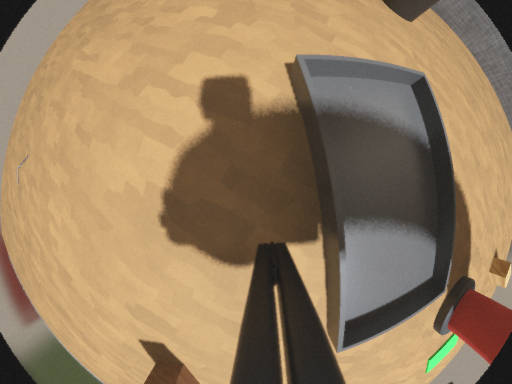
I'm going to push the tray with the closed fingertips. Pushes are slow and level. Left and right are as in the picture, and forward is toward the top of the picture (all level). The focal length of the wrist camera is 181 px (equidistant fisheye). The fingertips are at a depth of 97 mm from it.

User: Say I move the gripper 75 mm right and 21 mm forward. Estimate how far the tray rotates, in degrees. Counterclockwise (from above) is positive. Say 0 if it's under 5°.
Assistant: 0

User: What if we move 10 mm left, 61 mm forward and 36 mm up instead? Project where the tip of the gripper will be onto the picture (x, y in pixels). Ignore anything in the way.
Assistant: (250, 116)

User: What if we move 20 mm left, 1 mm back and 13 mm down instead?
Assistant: (237, 247)

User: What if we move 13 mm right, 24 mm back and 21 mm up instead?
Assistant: (299, 309)
